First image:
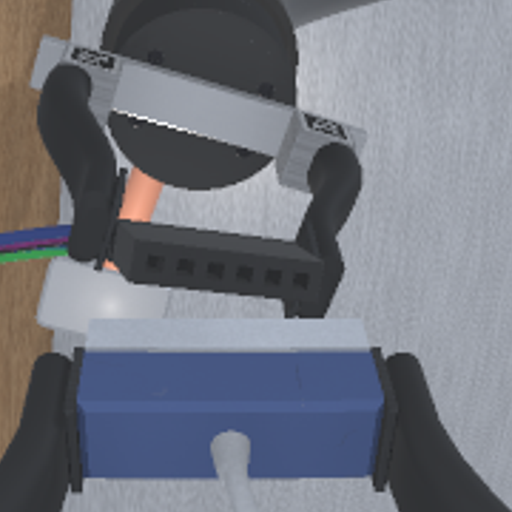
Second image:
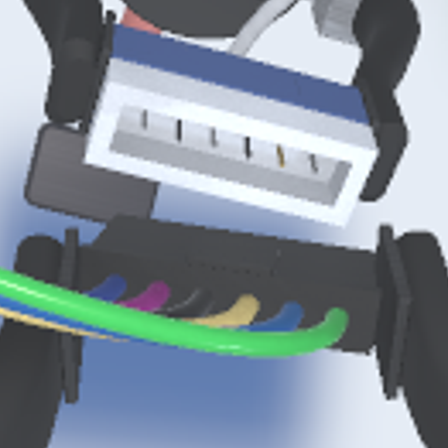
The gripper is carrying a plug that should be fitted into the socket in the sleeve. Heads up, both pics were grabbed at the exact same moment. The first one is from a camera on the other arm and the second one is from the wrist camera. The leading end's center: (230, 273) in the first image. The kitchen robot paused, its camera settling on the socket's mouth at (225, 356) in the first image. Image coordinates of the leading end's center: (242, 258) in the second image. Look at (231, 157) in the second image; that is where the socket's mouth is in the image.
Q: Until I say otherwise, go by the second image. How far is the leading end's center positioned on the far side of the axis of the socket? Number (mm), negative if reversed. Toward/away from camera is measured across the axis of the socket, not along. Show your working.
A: Leading end at (242, 258), socket at (231, 157)
Gap along the axis ≈ 23.4 mm
Pushed straight in, it lands at (234, 176)
Its miss has a component of 19.2 px further from the camera
Scale that way ≈ 5.16 px/mm
Offset = 19.2 / 5.16 = 3.7 mm
Answer: 3.7
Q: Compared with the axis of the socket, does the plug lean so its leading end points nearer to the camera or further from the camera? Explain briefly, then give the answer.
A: Leading end at (242, 258)
10 mm back along its center line: (234, 280)
If it were straight, that would be at (245, 300)
The difference has a component of 18.3 px nearer to the camera
At about 5.59 px/mm, that's 18.3 / 5.59 = 3.3 mm
Its tail end leans asin(3.3 / 10) = 19° that way, so its leading end points further from the camera
Answer: further
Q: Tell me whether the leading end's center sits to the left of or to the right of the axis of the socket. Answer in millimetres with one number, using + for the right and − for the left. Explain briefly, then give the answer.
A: Leading end at (242, 258), socket at (231, 157)
Gap along the axis ≈ 23.4 mm
Pushed straight in, it lands at (234, 176)
Its miss has a component of 1.4 px to the right
Scale that way ≈ 6.04 px/mm
Offset = 1.4 / 6.04 = 0.2 mm
Answer: 0.2
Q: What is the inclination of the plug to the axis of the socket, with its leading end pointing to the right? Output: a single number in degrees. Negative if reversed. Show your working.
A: Leading end at (242, 258)
10 mm back along its center line: (234, 280)
If it were straight, that would be at (245, 300)
The difference has a component of 10.1 px to the left
At about 7.08 px/mm, that's 10.1 / 7.08 = 1.4 mm
Its tail end leans asin(1.4 / 10) = 8° that way, so its leading end points to the right
Answer: 8
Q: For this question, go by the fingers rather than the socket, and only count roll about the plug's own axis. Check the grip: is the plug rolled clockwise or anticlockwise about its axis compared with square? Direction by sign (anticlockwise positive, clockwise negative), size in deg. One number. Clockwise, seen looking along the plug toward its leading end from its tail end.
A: -6
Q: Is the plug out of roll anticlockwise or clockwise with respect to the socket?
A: anticlockwise
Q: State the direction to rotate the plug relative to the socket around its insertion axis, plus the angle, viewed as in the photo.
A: clockwise, 12°
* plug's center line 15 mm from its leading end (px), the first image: (208, 254)
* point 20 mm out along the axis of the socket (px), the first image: (221, 296)
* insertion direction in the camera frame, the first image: [0.00, 0.48, -0.88]
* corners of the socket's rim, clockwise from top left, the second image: (122, 103), (353, 163), (333, 207), (108, 151)
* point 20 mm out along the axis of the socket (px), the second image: (237, 225)
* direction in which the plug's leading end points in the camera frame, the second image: [0.20, -0.21, 0.96]
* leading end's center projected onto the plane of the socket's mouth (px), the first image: (235, 340)
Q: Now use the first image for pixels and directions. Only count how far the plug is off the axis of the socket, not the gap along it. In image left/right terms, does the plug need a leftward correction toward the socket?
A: Yes
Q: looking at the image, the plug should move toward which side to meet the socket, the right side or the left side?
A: the left side
